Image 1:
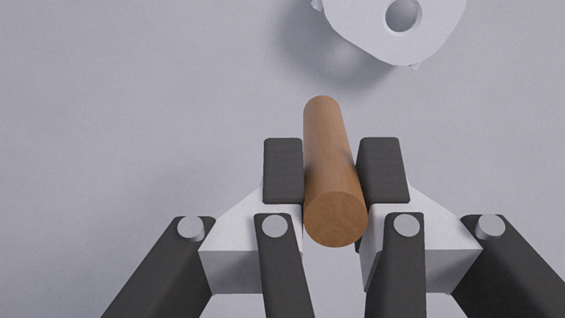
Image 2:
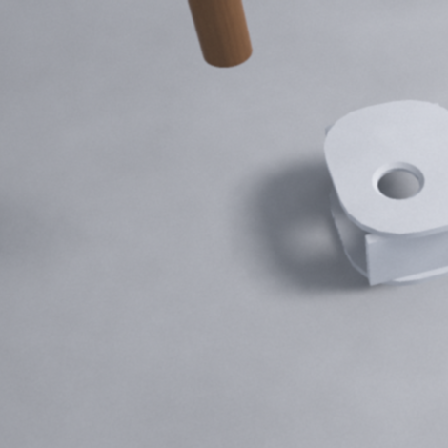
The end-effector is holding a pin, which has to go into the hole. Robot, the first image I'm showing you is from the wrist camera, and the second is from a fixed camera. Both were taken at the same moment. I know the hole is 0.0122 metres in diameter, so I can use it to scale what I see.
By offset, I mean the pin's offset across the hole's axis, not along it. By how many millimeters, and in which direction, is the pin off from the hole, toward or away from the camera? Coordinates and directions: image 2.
8.8 mm away from the camera
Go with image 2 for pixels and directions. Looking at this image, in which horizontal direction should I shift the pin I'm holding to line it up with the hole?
To the right.
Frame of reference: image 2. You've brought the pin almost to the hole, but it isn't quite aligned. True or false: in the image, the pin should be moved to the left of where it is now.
False
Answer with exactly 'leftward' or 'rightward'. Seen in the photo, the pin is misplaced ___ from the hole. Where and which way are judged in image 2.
leftward
